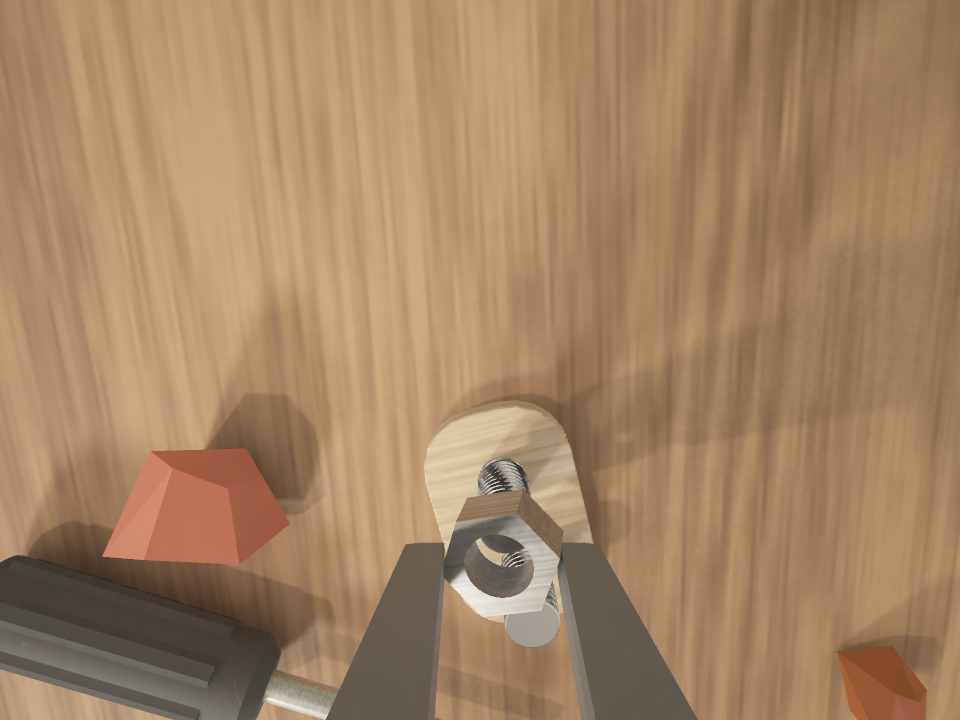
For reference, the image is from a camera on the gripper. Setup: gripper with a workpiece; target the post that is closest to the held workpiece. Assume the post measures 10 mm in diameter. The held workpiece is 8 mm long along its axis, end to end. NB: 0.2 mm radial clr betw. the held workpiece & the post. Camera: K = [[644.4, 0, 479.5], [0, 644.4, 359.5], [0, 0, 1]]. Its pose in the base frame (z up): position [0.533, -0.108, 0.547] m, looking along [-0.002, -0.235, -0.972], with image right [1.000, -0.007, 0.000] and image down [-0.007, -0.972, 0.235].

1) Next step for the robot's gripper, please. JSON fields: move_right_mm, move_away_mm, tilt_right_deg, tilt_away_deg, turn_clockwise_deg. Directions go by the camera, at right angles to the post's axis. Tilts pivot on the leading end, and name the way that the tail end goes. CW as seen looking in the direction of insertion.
{"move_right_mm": 0.1, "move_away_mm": 0.1, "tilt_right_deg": 11, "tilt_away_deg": 1, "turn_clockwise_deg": 0}
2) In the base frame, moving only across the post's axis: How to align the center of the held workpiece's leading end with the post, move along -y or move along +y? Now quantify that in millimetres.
0 mm
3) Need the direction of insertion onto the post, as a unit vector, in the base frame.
[0.00, 0.00, -1.00]
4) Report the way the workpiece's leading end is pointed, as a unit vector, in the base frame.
[0.18, 0.00, -0.98]
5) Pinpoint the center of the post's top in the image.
(506, 528)
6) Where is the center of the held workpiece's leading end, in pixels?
(507, 537)
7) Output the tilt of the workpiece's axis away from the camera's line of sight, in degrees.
30°
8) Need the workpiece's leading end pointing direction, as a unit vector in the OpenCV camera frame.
[0.18, -0.24, 0.95]
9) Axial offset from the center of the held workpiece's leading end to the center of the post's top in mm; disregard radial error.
3 mm
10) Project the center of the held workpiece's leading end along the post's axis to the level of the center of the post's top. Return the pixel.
(506, 528)
